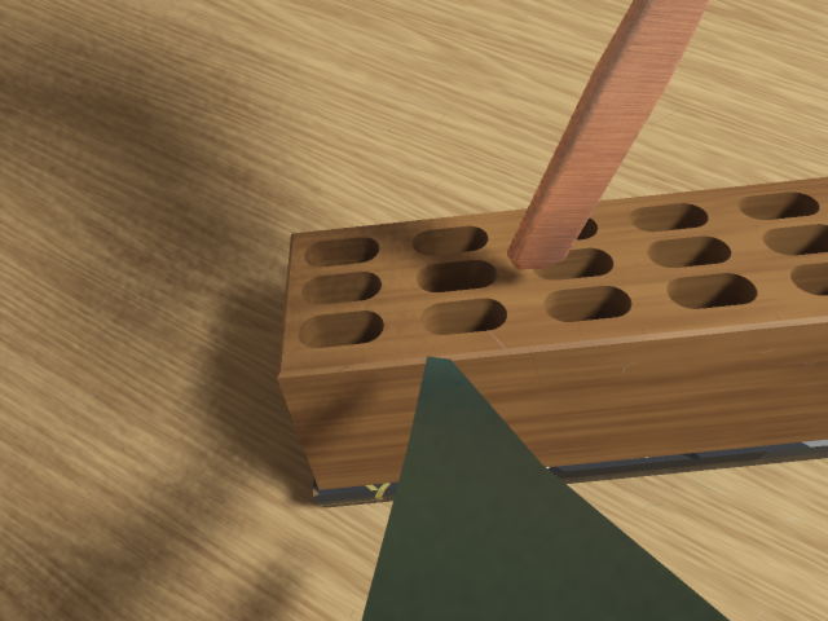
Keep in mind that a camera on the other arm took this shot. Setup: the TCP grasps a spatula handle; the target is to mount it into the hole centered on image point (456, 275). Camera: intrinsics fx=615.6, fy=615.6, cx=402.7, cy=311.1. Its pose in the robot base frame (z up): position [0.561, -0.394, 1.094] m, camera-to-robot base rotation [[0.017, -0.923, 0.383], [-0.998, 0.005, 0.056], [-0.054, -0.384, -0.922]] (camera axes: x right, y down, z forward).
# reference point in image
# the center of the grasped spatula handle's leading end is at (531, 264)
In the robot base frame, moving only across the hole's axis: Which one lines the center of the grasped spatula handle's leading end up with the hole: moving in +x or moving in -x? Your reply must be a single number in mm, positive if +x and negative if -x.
7.7
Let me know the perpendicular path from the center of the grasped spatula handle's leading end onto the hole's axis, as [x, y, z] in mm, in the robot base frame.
[7.7, 19.9, -3.7]
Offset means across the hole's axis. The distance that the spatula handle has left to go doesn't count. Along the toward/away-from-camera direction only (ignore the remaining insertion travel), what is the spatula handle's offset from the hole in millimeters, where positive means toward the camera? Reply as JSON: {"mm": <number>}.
{"mm": 6.8}
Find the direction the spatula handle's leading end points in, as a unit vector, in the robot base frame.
[-0.26, 0.24, -0.93]
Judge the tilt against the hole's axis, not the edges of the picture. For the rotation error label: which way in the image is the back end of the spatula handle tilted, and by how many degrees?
Right, 16°
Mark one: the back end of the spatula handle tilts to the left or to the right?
right
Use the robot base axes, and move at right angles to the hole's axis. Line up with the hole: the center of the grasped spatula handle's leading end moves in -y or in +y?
+y
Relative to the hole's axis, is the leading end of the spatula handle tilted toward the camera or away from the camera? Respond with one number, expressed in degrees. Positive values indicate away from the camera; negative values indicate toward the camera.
4
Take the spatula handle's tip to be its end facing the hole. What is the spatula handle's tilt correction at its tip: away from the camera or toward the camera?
The tip needs 4° toward the camera.
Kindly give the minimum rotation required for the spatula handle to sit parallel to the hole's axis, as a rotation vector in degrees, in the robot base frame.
[-15, 5, 6]
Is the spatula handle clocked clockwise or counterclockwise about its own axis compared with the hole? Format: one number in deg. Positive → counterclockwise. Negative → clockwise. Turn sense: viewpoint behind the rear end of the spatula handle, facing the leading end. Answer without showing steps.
9
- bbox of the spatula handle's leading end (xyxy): [513, 259, 548, 269]
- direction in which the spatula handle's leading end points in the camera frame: [-0.19, 0.60, 0.77]
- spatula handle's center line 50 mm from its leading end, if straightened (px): (547, 87)
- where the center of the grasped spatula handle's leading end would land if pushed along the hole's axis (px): (528, 294)
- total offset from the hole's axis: 21.7 mm
